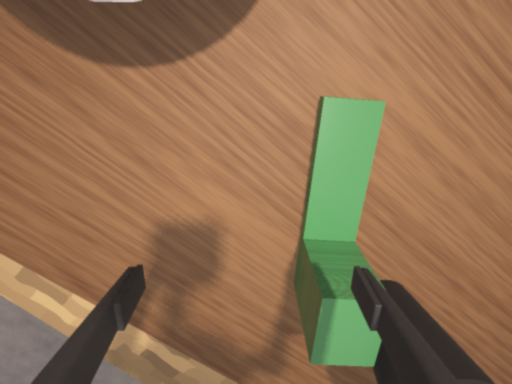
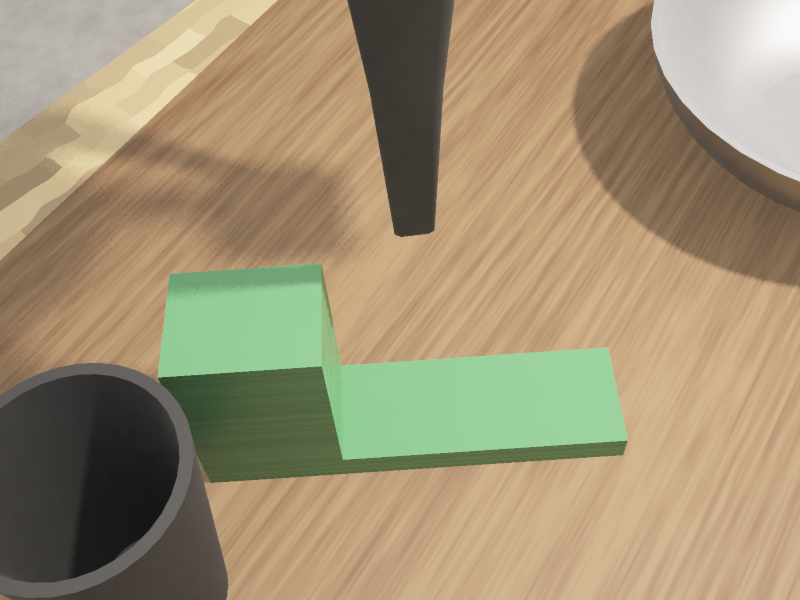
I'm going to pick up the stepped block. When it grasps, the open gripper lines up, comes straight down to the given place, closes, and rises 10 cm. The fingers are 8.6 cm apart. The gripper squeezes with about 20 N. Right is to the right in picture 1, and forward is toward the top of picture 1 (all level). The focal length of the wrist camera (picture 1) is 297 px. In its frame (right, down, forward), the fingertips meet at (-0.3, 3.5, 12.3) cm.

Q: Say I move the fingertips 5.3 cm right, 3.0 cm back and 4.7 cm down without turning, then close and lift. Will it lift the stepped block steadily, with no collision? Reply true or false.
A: true
